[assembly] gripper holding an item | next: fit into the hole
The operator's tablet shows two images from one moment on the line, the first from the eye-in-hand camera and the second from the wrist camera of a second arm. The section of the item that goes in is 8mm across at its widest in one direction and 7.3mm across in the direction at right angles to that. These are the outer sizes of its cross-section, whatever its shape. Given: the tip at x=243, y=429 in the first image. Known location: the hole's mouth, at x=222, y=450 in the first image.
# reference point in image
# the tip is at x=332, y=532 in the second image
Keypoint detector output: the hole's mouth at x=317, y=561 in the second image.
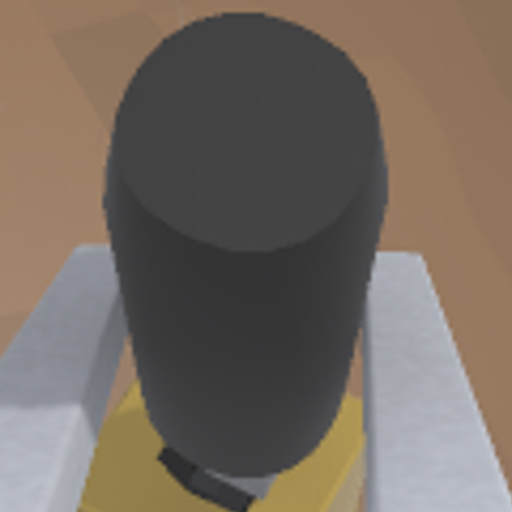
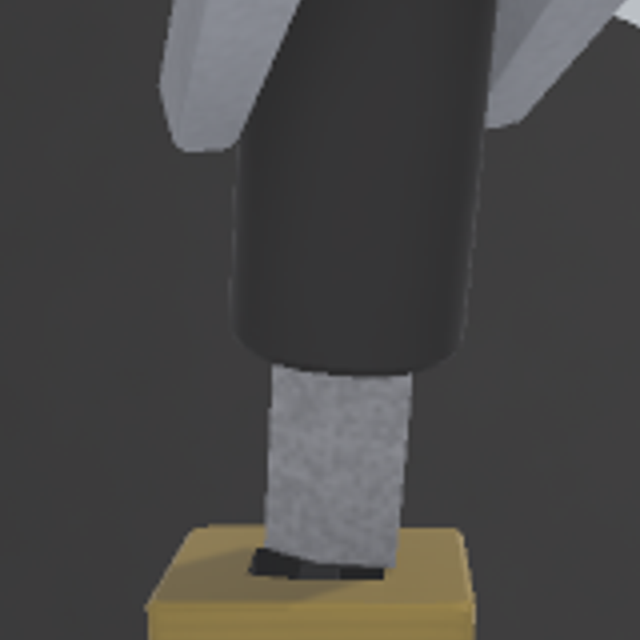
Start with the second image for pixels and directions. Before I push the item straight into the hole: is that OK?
No. Swing the item's rear end 3.9° left and 14.7° away from the camera, pivoting on its tip. Move the item 0.9 mm left and 1.5 mm toward the camera. Then slide it straight in.
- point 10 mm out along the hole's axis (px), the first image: x=228, y=377
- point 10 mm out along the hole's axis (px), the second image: x=315, y=385
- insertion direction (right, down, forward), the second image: [0.00, 0.97, 0.22]
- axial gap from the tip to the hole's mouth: 1.3 mm
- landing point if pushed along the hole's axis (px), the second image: x=332, y=554
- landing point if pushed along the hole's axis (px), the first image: x=242, y=438
